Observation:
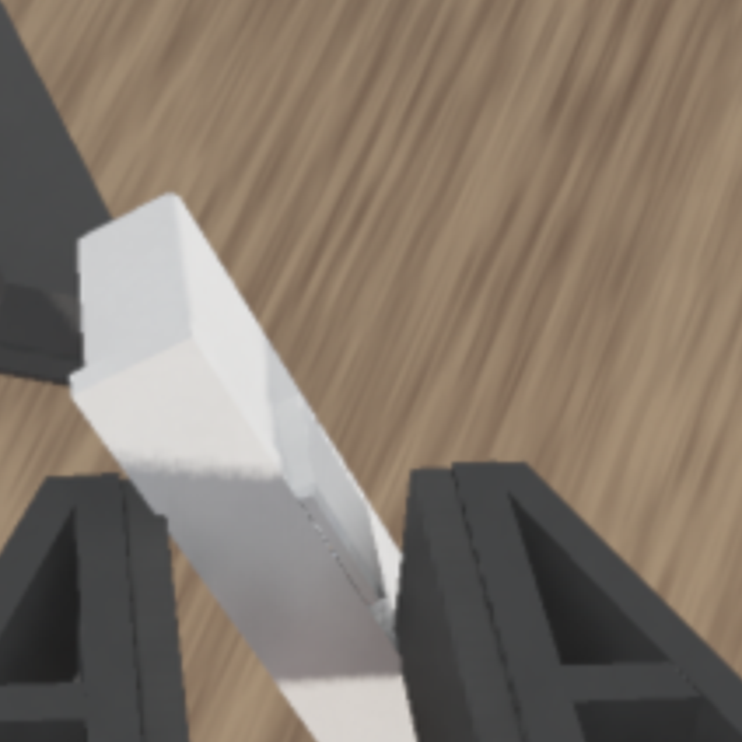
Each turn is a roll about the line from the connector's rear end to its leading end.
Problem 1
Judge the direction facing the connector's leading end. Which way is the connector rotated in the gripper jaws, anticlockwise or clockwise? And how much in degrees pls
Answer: clockwise, 29°

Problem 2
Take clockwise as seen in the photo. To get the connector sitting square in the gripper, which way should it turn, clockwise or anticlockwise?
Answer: clockwise

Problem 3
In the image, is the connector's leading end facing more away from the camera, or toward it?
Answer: away
